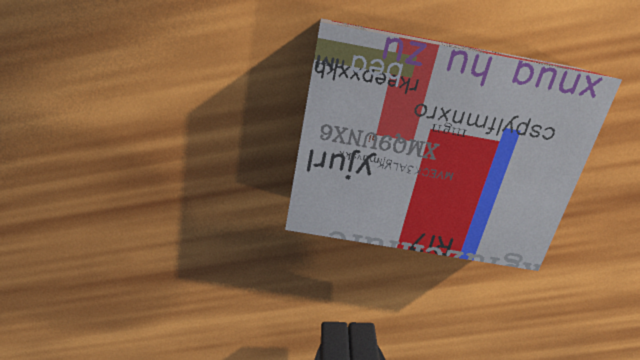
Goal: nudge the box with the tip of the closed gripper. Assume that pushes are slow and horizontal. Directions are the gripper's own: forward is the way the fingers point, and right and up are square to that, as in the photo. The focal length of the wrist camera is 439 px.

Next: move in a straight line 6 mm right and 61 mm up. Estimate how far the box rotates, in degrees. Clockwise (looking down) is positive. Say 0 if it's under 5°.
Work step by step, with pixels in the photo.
The push goes from (347, 332) to (380, 148).
In the photo, it goes mostly up.
The center of mass is at (432, 147). Projected to the push's height, it's at (436, 154).
The push's line passes left of the center of mass.
Pushing up, left of the center of mass, turns it clockwise.
Answer: 19

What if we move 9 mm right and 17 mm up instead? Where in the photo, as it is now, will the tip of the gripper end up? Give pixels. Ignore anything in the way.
(379, 288)
